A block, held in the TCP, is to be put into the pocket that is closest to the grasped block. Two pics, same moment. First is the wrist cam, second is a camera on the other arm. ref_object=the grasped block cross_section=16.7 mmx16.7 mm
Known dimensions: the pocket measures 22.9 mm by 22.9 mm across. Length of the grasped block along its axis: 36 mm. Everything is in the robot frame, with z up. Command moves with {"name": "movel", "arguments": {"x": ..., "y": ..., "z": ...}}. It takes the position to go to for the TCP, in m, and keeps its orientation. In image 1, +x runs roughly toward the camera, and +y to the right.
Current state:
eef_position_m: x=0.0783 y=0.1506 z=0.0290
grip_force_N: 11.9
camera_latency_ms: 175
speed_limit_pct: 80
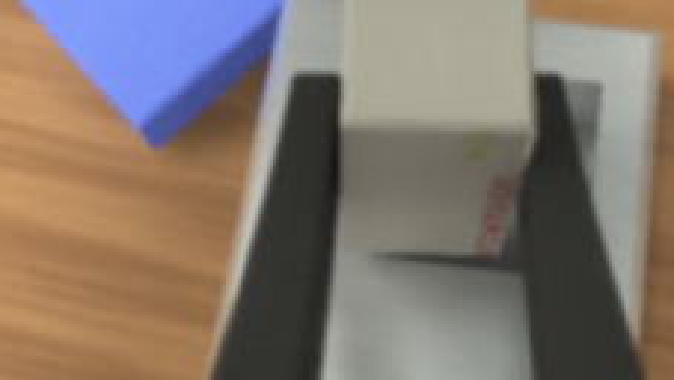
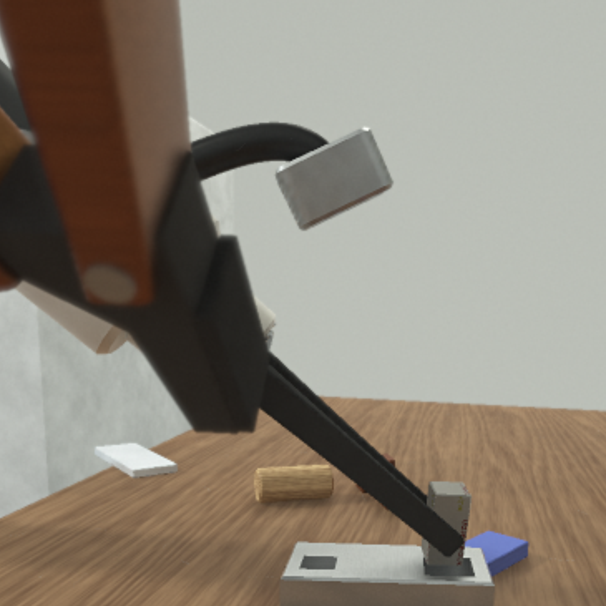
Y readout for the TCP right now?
0.1506 m
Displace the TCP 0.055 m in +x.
{"name": "movel", "arguments": {"x": 0.1333, "y": 0.1506, "z": 0.0290}}
